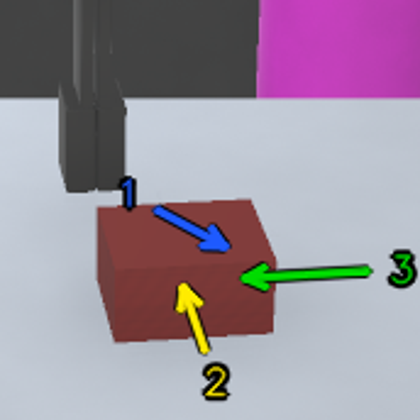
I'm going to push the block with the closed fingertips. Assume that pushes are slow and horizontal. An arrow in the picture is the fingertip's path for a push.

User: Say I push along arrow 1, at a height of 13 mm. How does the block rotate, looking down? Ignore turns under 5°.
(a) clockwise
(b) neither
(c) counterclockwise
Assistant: a

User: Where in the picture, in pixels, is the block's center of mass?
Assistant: [184, 269]

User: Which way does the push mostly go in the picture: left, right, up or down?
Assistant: right

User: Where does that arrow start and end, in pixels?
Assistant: From [157, 210] to [224, 246]
